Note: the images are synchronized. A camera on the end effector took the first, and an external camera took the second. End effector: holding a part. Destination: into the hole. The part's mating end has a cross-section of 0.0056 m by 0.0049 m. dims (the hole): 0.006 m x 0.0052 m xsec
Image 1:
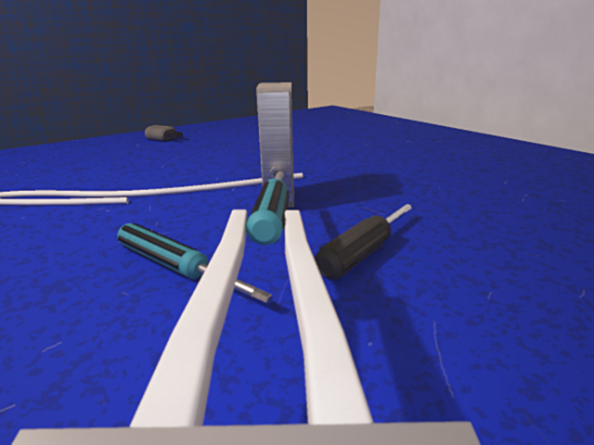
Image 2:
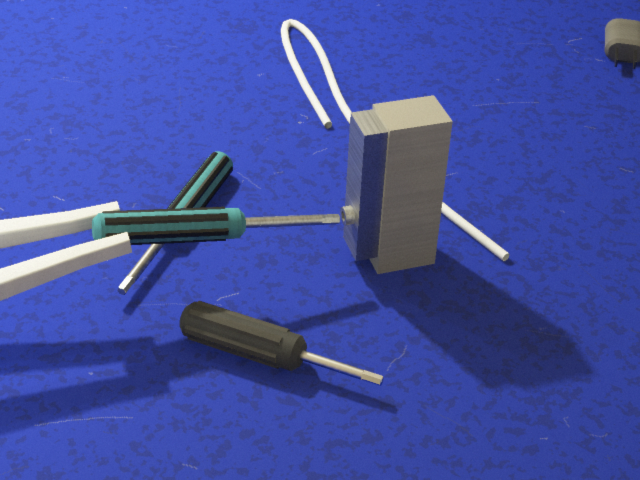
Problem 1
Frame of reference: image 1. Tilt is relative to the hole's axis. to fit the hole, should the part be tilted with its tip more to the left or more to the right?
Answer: left
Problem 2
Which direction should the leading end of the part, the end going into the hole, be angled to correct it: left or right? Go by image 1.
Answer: left
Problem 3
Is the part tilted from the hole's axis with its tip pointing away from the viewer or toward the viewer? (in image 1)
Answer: Away
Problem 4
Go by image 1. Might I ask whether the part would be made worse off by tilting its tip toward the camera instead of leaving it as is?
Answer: No
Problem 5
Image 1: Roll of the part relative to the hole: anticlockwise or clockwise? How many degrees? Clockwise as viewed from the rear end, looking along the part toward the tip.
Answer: Can't tell exactly from this view: probably between 30° clockwise and 2° anticlockwise. A closer look or another angle would help.
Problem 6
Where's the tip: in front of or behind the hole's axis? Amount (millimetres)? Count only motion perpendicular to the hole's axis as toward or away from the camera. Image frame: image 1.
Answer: 1 mm in front
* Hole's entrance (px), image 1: (277, 174)
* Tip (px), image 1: (280, 174)
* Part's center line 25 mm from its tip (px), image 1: (278, 181)
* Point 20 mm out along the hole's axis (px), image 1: (276, 182)
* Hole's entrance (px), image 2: (343, 216)
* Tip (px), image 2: (338, 218)
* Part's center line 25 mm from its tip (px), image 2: (294, 220)
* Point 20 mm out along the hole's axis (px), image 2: (307, 222)
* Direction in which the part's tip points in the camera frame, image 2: [0.95, -0.05, 0.32]
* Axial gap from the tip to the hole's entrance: 3 mm
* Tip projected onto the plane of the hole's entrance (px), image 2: (344, 217)
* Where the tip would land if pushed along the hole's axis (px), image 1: (280, 173)
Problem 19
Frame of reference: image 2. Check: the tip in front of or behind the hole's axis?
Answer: In front
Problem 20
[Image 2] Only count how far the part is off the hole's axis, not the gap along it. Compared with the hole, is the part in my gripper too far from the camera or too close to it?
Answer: It's too close to the camera.
